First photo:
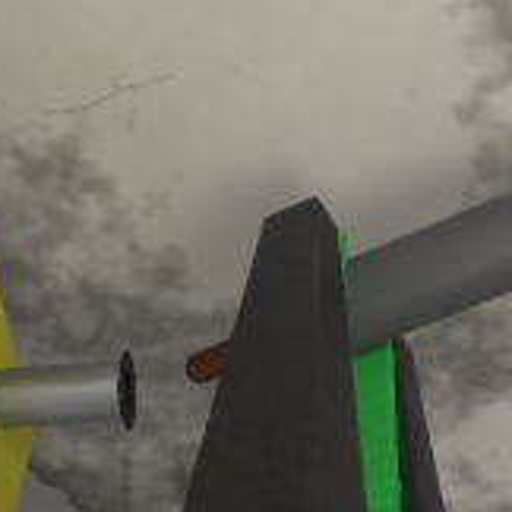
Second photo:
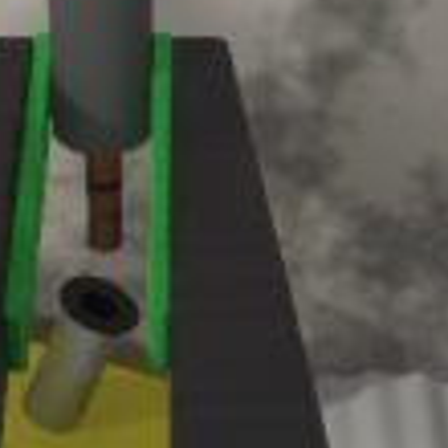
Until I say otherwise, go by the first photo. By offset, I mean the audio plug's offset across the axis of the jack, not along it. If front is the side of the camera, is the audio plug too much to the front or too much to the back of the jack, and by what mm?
Too much to the front, 1.3 mm.
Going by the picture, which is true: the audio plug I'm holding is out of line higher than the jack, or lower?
higher
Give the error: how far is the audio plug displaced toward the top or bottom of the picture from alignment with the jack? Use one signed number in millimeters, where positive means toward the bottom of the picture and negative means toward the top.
-1.5 mm
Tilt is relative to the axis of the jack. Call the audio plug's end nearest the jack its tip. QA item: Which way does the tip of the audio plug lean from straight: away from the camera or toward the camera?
The tip leans 12° away from the camera.
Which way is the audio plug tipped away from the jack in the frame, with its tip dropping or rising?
dropping
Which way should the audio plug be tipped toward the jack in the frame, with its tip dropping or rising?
rising
